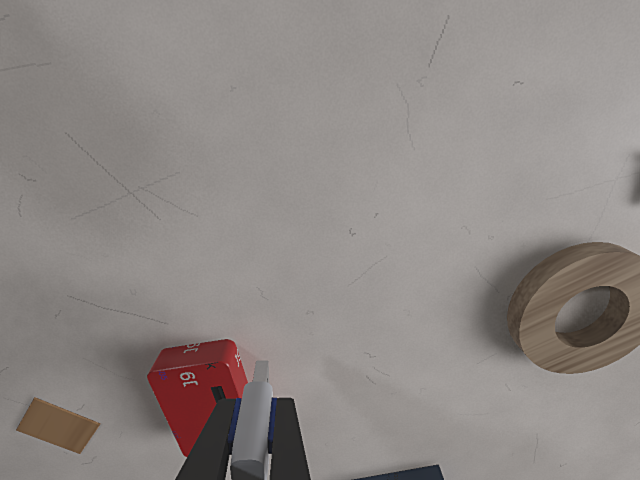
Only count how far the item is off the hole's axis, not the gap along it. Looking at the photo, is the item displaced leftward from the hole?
No

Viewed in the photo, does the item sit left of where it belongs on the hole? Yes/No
No

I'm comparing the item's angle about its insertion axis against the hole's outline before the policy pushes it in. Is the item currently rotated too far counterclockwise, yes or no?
No.

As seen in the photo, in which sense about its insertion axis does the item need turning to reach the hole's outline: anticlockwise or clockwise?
anticlockwise

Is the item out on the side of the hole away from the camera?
No
